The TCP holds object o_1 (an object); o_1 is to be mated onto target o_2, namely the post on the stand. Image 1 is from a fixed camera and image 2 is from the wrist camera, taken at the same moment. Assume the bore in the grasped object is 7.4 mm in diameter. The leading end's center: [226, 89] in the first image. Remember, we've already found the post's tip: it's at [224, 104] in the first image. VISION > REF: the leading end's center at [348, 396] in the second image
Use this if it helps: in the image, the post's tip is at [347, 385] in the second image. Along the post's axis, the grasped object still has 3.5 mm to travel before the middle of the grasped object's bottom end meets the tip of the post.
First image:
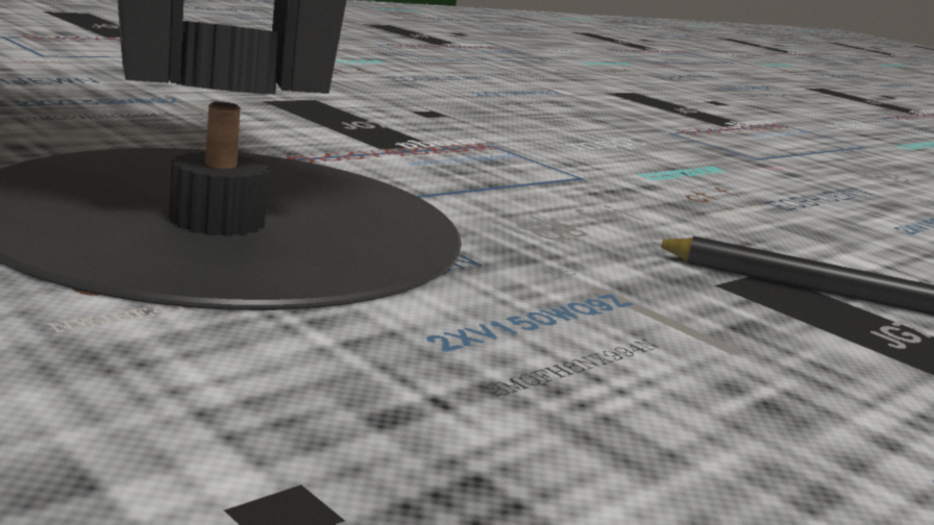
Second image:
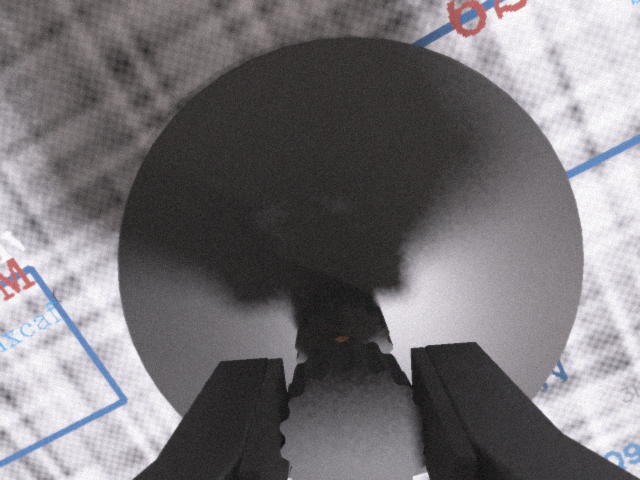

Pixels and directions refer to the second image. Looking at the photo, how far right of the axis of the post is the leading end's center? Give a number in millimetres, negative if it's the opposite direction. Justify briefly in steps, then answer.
Leading end at [348, 396], post at [347, 385]
Gap along the axis ≈ 3.5 mm
Pushed straight on, it lands at [347, 385]
Its miss has a component of 0.5 px right
Scale that way ≈ 5.26 px/mm
Offset = 0.5 / 5.26 = 0.1 mm
=> 0.1
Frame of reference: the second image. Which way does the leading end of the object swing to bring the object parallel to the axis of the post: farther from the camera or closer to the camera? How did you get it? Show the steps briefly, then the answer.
Leading end at [348, 396]
10 mm back along its center line: [352, 425]
If it were straight, that would be at [352, 434]
The difference has a component of 8.3 px closer to the camera
At about 5.63 px/mm, that's 8.3 / 5.63 = 1.5 mm
Its rear end leans asin(1.5 / 10) = 9° that way, so its leading end points farther from the camera
=> Closer
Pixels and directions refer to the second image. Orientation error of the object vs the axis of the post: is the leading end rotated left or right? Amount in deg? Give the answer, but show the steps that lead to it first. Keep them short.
Leading end at [348, 396]
10 mm back along its center line: [352, 425]
If it were straight, that would be at [352, 434]
The difference has a component of 1.6 px right
At about 6.4 px/mm, that's 1.6 / 6.4 = 0.2 mm
Its rear end leans asin(0.2 / 10) = 1° that way, so its leading end points left
=> Left, 1°
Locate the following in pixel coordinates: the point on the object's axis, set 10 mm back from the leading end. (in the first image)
[228, 44]
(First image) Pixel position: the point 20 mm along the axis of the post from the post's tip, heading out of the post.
[230, 15]
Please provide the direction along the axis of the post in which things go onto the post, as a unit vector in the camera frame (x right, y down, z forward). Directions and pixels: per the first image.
[-0.14, 0.93, 0.33]
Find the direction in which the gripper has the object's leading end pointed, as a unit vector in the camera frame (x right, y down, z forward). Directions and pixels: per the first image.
[-0.11, 0.98, 0.19]
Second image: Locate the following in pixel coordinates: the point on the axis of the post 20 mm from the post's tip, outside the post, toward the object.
[354, 464]
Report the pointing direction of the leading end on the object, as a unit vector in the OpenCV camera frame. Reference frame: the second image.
[0.01, -0.06, 1.00]
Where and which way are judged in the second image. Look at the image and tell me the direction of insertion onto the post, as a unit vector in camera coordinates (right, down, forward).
[0.02, -0.21, 0.98]
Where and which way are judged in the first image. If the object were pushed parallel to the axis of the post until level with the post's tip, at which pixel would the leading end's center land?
[225, 104]
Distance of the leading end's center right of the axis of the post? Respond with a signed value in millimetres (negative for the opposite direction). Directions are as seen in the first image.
0.1
